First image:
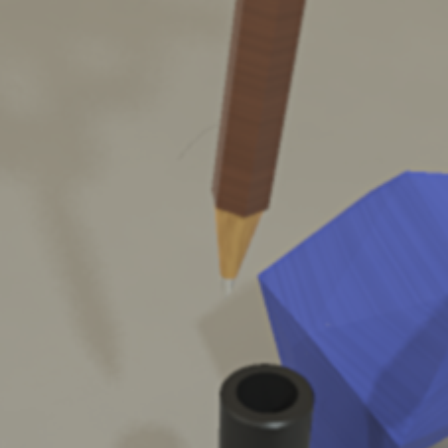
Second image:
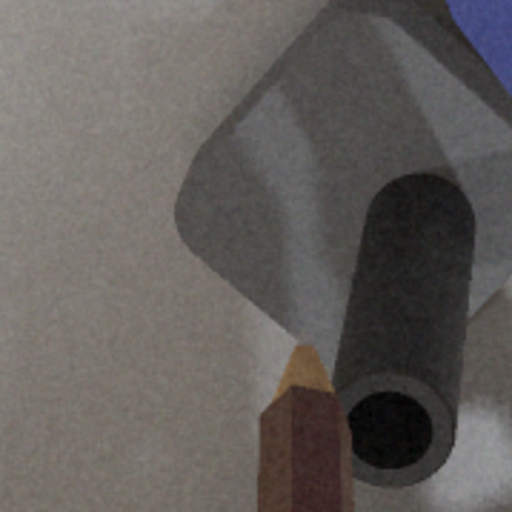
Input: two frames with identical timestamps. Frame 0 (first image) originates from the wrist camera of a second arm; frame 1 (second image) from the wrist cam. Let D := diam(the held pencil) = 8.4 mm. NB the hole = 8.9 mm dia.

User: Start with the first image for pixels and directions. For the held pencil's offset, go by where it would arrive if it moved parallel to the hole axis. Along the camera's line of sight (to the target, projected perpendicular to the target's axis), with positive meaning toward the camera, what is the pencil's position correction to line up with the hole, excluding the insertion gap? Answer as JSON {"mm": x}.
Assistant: {"mm": 14}
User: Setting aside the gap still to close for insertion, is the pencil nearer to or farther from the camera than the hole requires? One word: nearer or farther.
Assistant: farther
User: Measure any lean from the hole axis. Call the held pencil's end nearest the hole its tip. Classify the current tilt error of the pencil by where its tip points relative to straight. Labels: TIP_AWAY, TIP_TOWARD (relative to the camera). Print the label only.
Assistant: TIP_AWAY
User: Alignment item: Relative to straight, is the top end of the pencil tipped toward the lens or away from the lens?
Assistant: The top end is tipped 3° toward the lens.
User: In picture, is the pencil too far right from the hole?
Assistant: No
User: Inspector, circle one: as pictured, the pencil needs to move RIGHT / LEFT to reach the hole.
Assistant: Right
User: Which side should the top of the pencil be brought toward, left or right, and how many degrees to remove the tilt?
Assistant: Left, 6°
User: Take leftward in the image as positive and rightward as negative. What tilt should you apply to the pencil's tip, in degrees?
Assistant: -6°
